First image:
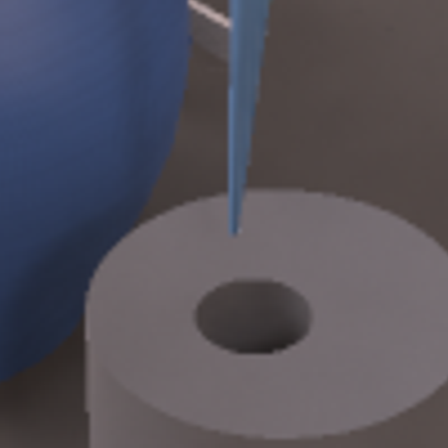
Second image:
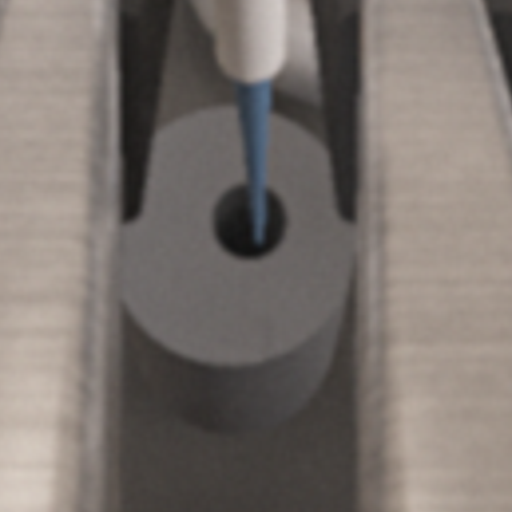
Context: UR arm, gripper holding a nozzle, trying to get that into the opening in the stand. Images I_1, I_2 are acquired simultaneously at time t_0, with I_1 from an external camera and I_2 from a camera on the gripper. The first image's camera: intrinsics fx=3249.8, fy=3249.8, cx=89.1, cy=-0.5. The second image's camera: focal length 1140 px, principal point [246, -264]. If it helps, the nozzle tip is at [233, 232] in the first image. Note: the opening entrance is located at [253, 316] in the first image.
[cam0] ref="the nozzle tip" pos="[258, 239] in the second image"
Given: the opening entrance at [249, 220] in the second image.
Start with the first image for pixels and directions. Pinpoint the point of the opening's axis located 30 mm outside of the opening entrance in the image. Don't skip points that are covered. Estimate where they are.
[255, 94]
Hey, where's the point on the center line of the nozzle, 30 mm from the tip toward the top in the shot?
[247, 33]
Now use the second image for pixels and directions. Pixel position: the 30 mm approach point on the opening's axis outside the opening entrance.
[249, 154]
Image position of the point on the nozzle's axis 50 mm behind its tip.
[251, 64]
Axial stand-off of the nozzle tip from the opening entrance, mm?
7.5 mm
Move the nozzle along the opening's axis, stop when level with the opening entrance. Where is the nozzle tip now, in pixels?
[258, 254]
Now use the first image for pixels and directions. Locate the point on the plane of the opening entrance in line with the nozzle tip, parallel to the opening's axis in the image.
[233, 285]
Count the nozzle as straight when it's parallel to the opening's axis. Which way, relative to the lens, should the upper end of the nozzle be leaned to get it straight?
Away from the lens
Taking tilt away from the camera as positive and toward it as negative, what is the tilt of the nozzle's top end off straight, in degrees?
-8°
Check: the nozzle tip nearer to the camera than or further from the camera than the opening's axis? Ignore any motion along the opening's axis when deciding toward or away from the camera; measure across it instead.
further
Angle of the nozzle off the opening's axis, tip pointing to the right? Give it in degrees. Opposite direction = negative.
-3
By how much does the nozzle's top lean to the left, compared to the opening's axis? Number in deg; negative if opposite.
-3
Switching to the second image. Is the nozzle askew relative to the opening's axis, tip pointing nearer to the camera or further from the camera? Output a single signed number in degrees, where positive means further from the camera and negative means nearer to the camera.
-9
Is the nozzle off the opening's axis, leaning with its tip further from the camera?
no
